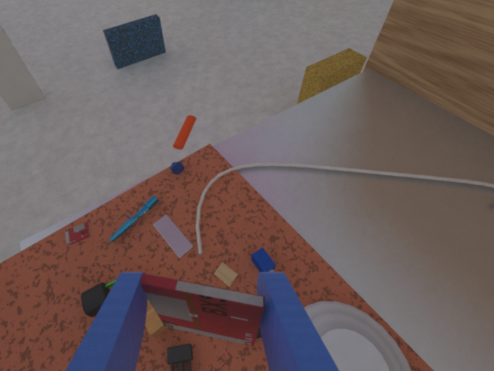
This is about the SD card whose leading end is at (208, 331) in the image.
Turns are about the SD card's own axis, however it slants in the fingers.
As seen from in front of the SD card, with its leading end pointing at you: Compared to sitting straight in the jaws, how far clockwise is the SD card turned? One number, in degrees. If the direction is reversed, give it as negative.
-11

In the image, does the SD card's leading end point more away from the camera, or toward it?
Away

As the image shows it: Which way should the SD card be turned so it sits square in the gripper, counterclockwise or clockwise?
Counterclockwise

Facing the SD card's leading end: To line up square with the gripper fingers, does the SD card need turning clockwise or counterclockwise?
Clockwise

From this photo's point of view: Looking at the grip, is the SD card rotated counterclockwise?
No
